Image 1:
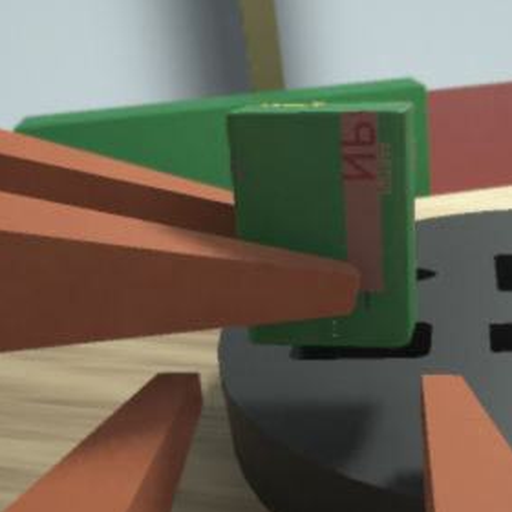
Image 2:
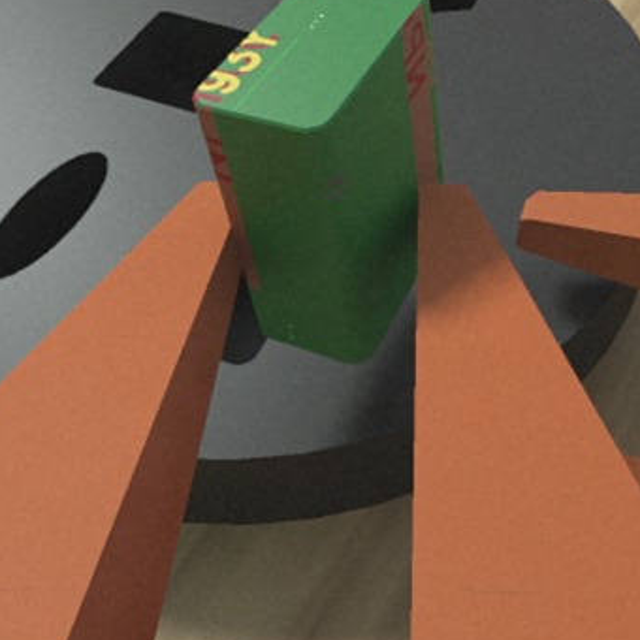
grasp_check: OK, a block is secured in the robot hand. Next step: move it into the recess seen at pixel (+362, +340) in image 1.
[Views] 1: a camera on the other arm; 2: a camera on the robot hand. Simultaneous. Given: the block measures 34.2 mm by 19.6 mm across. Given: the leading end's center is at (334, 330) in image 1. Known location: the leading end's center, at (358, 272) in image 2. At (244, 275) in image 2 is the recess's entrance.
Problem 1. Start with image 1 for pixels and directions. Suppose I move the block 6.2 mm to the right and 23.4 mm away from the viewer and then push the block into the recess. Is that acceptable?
Not yet. Tilt the block's top 3° to the left and 5° toward the viewer, pivoting on its leading end. Roll it 3° anticlockwise, as seen from its top. Then make that move, and slide it straight in.
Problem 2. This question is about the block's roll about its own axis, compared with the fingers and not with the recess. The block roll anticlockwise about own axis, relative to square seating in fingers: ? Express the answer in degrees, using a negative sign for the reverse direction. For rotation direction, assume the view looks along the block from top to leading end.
-23
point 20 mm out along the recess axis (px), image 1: (355, 265)
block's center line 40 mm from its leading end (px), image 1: (323, 139)
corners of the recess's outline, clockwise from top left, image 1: (301, 324), (433, 321), (430, 357), (286, 360)
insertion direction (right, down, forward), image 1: [0.06, 0.89, 0.46]
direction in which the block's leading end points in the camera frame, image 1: [0.03, 0.93, 0.37]
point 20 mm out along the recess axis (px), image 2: (230, 202)
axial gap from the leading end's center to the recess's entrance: 14.7 mm
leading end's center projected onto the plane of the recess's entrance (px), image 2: (361, 324)
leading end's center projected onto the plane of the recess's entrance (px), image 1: (340, 388)
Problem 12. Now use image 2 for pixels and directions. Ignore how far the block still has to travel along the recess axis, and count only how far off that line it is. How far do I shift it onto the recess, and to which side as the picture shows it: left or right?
19.2 mm to the left
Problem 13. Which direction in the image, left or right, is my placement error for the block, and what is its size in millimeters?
Right, 19.2 mm
